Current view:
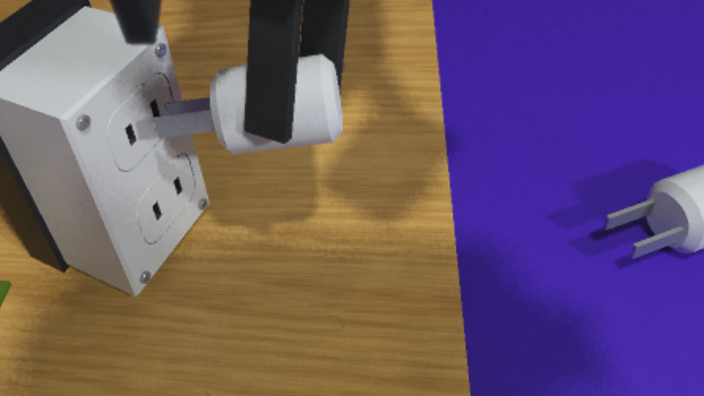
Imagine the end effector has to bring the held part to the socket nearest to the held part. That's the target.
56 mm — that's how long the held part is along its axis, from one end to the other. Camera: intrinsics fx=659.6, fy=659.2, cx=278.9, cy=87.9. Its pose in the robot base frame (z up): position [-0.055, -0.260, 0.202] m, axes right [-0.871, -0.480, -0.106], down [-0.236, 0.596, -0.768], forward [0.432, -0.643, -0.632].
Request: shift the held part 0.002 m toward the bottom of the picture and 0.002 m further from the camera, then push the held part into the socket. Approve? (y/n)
No. Tilt the held part's back end 24° toward the bottom of the picture and 12° nearer to the camera, pivoting on its tip. Twist it 20° anticlockwise, as seen from its back end. Then make that move, and push it straight in.
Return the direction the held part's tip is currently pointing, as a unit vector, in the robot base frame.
[0.89, 0.44, -0.10]
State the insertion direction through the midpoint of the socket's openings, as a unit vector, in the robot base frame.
[1.00, 0.00, 0.00]
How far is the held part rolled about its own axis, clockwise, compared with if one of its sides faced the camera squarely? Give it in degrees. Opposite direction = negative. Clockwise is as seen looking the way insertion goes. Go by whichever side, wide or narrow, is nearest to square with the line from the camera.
-19
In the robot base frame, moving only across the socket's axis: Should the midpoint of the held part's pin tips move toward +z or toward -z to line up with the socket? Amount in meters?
-z, 0.003 m
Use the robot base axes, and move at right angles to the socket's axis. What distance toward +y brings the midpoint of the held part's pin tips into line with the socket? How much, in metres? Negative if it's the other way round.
0.000
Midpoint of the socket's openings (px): (143, 122)
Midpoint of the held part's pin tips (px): (161, 120)
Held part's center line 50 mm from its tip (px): (318, 99)
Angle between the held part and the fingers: 76°
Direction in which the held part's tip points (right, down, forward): [-0.98, 0.13, 0.17]
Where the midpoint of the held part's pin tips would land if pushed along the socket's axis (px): (141, 113)
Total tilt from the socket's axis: 27°
